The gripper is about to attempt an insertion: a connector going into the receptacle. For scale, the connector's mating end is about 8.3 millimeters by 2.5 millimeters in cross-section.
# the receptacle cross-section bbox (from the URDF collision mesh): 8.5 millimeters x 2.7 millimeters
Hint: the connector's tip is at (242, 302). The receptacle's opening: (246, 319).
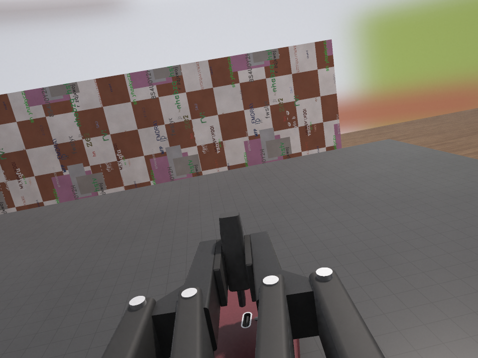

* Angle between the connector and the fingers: 99°
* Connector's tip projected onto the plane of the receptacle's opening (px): (246, 321)

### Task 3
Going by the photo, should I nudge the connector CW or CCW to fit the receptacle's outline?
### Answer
Nudge it 8° CW.

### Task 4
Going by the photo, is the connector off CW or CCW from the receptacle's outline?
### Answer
It's off 8° CCW.

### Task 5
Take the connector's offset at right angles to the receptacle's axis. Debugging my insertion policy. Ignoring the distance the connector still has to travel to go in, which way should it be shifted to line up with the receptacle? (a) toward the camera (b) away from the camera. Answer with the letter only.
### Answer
b

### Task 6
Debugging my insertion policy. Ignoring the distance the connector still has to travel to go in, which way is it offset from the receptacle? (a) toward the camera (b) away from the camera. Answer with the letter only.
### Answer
a

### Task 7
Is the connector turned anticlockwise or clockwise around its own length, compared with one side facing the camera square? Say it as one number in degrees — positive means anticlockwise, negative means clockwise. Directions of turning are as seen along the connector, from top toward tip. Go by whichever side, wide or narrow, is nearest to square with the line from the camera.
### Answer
-4
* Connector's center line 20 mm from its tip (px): (235, 253)
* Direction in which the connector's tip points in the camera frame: [0.15, 0.98, 0.10]

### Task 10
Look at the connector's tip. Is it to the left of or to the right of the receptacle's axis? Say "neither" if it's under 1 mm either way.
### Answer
neither

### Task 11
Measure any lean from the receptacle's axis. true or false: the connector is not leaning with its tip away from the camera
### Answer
true

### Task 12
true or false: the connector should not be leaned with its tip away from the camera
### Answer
false
